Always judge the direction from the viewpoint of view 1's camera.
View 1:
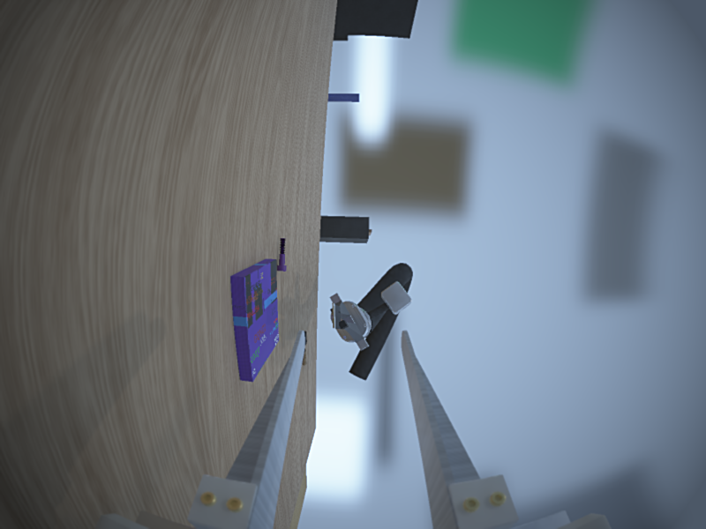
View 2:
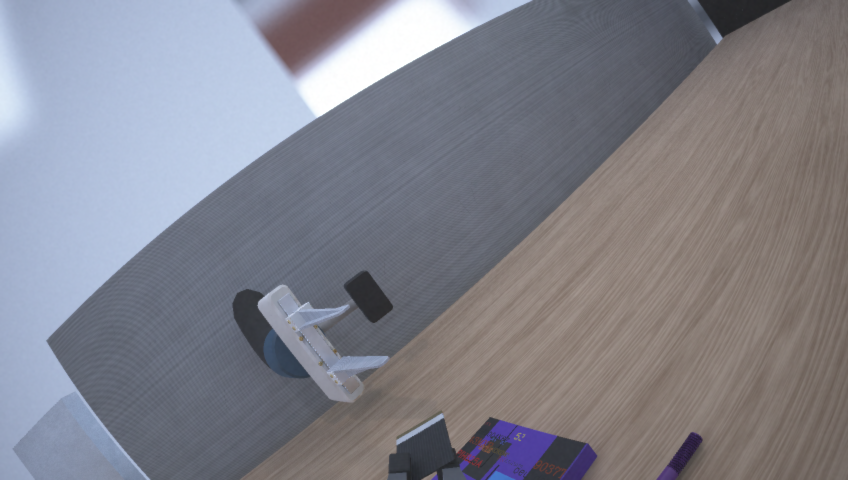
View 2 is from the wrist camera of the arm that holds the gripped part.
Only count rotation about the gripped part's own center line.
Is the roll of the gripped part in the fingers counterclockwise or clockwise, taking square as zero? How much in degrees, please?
28 degrees clockwise
